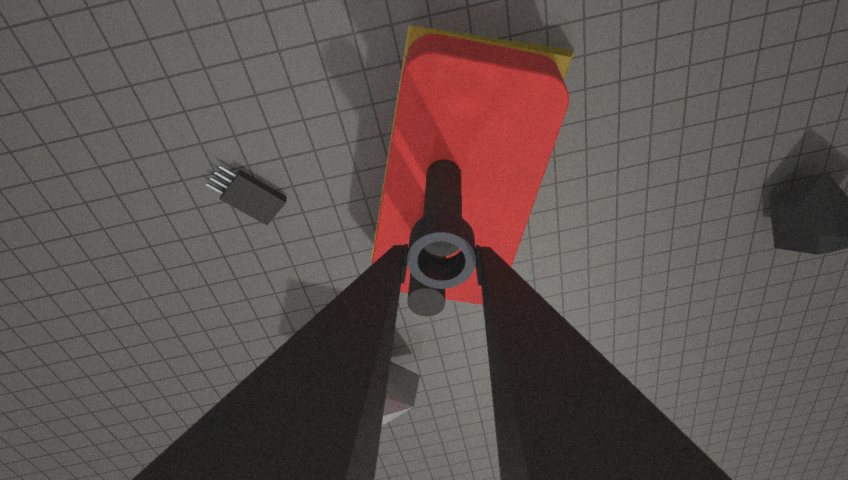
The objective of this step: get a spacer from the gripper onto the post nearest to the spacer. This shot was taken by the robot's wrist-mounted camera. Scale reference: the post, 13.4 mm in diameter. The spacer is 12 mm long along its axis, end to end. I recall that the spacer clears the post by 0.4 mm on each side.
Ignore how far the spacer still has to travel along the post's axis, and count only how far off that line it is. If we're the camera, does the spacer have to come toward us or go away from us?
away from us
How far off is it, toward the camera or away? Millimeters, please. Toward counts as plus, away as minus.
+4.2 mm
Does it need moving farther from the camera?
Yes.
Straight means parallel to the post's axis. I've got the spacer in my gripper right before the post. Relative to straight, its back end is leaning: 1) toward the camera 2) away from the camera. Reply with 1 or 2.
1
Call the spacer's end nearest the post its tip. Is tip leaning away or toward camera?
away
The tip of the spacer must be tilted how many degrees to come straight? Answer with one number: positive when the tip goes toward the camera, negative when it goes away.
+3°
